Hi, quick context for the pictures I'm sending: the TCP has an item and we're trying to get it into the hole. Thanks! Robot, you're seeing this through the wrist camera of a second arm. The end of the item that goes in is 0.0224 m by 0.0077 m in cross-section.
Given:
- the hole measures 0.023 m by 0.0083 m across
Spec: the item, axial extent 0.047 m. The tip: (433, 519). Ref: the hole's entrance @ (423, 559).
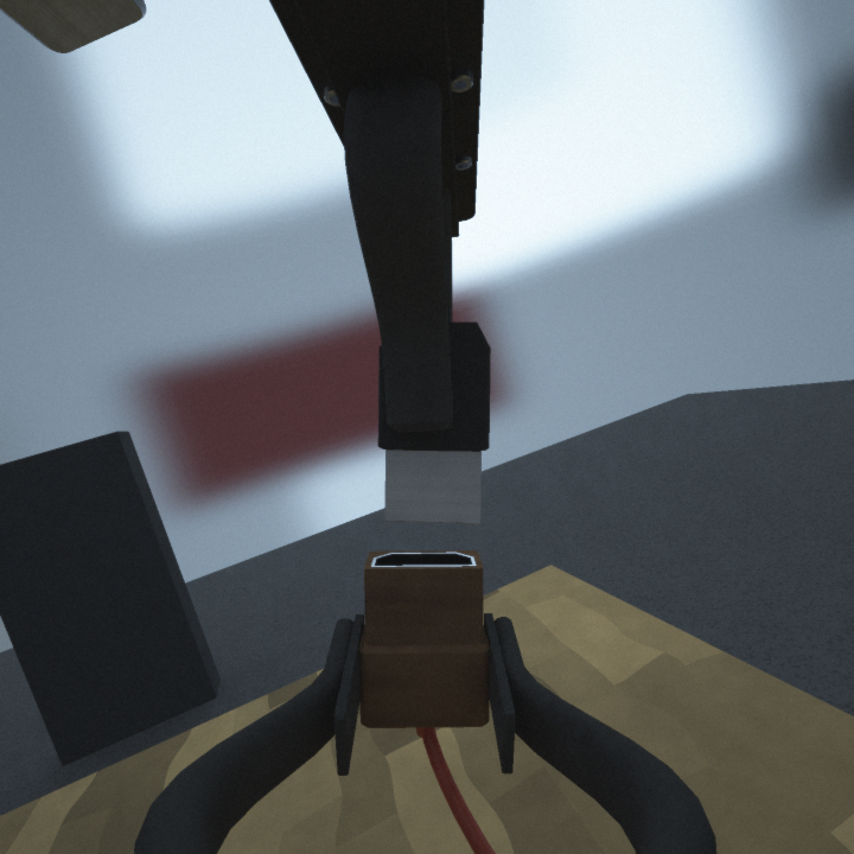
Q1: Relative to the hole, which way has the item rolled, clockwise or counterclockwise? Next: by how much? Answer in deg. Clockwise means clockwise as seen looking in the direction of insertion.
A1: Clockwise, 5°
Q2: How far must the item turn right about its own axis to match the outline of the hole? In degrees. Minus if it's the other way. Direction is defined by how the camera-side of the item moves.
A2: 5
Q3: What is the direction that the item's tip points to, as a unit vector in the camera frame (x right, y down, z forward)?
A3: [-0.01, 1.00, 0.02]
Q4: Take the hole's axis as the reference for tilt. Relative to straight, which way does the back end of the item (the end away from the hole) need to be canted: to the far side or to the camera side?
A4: Camera side
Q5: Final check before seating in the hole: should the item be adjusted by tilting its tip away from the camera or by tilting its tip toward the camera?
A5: It should be adjusted by tilting its tip 3° away from the camera.
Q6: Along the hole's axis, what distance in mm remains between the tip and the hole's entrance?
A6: 10 mm
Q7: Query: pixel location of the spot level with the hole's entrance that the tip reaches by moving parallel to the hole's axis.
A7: (433, 559)
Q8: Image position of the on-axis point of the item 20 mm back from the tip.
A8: (434, 436)
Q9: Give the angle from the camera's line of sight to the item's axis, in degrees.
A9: 78°
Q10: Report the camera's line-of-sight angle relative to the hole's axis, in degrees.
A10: 71°
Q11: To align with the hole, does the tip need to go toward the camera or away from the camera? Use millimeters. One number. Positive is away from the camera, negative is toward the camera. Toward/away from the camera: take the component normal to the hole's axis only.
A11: 0
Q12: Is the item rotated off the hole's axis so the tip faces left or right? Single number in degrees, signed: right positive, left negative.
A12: -1
